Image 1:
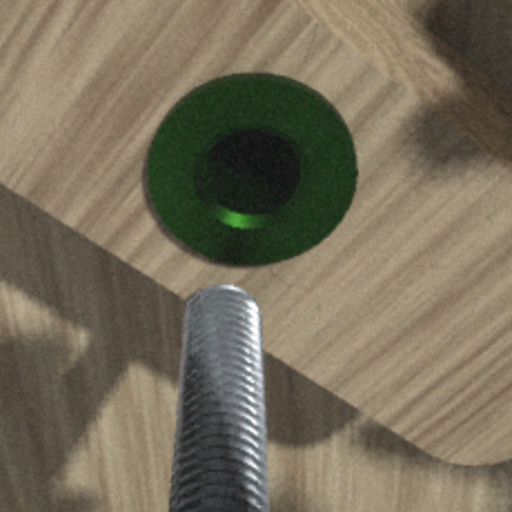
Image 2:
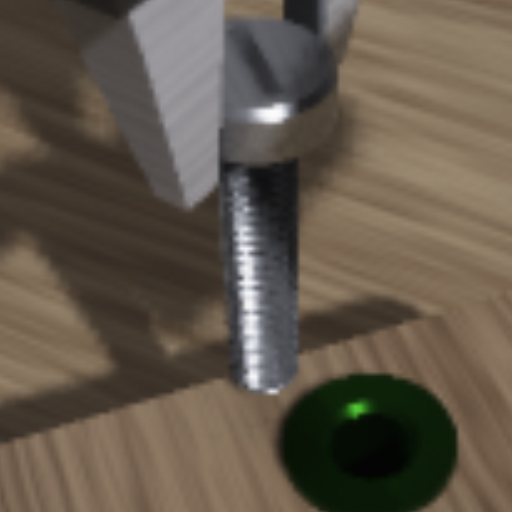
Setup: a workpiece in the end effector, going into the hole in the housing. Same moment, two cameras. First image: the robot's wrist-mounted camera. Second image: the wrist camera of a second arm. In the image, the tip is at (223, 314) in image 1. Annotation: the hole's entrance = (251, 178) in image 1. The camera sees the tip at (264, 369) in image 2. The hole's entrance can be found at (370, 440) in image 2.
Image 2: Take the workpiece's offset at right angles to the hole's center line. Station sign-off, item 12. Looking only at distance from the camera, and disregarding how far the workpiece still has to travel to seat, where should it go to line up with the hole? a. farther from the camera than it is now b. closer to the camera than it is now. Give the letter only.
b
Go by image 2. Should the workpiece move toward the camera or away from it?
toward
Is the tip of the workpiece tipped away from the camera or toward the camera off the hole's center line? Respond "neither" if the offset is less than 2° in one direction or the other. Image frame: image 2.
neither
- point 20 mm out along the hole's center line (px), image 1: (254, 274)
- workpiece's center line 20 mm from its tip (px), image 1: (221, 419)
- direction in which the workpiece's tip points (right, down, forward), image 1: [0.06, -0.50, 0.86]
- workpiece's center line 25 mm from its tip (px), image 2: (260, 250)
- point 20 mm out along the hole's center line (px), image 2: (372, 347)
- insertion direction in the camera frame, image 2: [-0.06, 0.70, 0.71]
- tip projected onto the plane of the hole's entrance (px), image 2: (264, 370)
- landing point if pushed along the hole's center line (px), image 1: (223, 313)
